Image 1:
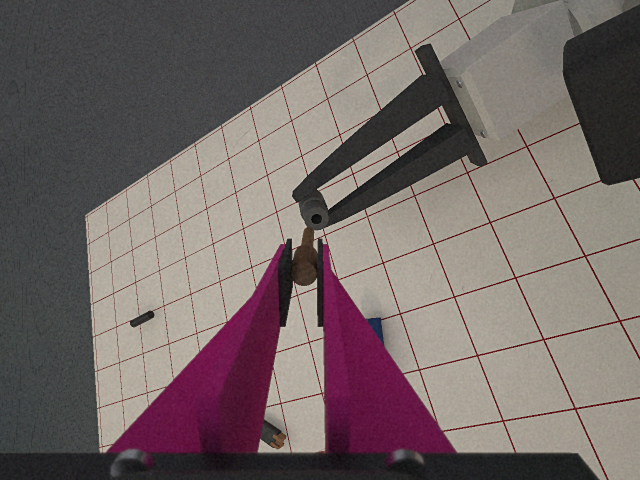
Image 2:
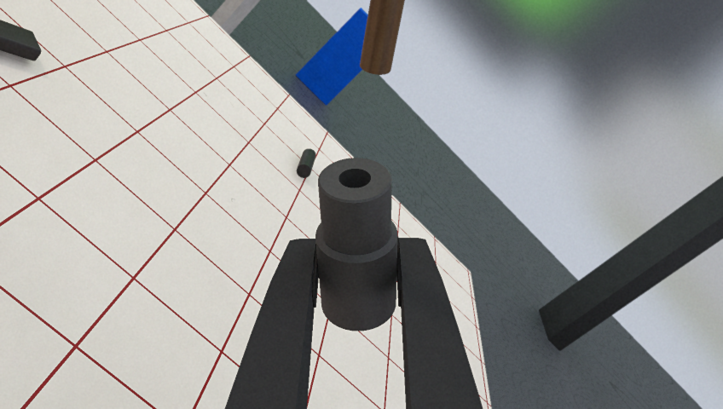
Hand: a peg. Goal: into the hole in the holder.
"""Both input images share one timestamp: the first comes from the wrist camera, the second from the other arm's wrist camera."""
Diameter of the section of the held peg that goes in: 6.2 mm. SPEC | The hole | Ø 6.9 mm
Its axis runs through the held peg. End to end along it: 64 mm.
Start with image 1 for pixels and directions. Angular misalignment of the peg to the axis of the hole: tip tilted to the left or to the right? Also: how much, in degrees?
5° right
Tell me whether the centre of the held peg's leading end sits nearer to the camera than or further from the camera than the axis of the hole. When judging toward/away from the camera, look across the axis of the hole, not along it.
Nearer
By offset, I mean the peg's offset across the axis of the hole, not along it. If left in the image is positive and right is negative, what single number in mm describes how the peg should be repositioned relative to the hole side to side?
-6.6 mm
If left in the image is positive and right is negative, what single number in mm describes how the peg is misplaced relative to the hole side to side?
+6.6 mm
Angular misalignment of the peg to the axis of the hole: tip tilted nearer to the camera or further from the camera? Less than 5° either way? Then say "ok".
Further
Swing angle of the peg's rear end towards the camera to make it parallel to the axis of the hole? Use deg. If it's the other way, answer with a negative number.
-9
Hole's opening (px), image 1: [316, 219]
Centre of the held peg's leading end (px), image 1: [308, 232]
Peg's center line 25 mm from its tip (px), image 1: [307, 244]
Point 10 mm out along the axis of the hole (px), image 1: [318, 224]
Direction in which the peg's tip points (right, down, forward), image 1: [0.00, -0.27, 0.96]
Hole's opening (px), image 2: [354, 178]
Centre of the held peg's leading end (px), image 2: [375, 67]
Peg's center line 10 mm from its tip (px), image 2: [384, 18]
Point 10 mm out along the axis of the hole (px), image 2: [353, 138]
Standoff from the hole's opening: 23.3 mm
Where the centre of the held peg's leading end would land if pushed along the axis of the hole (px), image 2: [375, 163]
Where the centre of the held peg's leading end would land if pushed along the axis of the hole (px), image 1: [305, 218]
